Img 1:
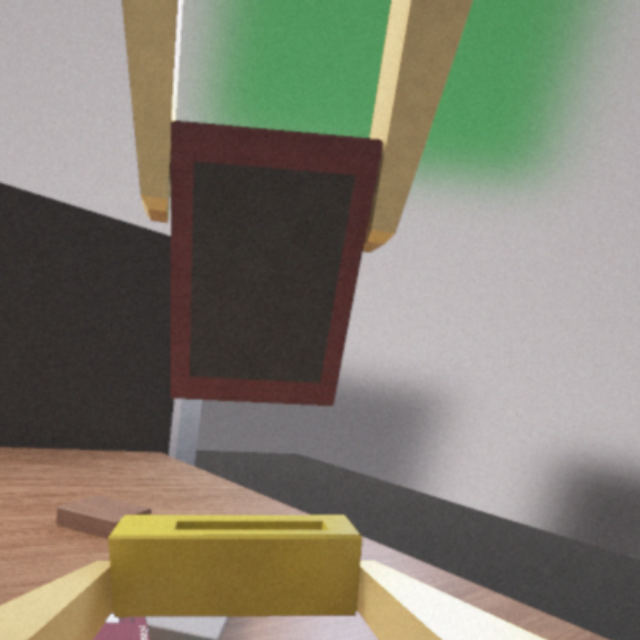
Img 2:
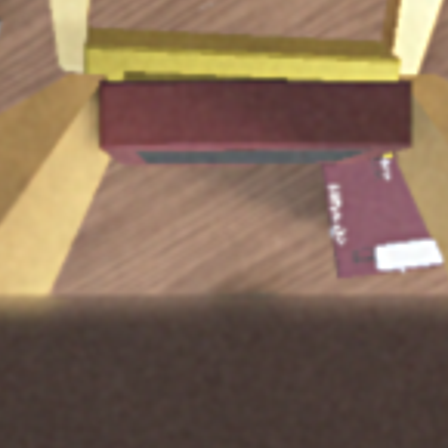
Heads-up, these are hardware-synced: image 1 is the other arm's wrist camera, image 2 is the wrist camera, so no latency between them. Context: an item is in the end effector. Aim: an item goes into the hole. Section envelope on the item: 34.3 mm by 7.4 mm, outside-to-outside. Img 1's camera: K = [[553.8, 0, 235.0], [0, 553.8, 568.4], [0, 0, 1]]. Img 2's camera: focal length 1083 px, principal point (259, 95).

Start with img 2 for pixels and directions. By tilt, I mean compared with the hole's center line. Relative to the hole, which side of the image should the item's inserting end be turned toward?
Left
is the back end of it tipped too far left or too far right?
left
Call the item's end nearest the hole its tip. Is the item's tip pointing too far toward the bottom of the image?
Yes
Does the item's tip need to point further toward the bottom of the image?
No
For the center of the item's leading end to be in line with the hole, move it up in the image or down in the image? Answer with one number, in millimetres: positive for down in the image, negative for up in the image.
0.0
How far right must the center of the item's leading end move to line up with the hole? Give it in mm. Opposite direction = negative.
-0.1
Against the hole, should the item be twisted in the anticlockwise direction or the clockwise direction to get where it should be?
clockwise
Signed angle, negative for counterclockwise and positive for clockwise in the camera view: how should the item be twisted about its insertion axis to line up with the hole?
3°
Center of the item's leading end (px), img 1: (251, 396)
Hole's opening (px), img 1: (250, 525)
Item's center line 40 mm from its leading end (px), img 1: (273, 167)
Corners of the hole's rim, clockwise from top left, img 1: (176, 520), (322, 520), (328, 529), (173, 530)
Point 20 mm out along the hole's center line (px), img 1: (251, 437)
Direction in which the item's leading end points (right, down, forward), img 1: [-0.07, 0.78, 0.62]
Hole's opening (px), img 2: (222, 97)
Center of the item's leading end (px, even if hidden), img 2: (238, 140)
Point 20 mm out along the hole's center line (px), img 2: (233, 126)
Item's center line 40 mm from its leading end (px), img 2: (255, 117)
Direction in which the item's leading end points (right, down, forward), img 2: [-0.07, 0.10, 0.99]
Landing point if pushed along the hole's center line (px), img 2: (223, 97)
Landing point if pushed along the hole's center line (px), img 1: (250, 525)
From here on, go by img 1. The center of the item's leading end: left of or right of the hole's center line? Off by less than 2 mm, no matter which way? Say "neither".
neither
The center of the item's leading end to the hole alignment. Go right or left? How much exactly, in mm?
Right, 0.1 mm
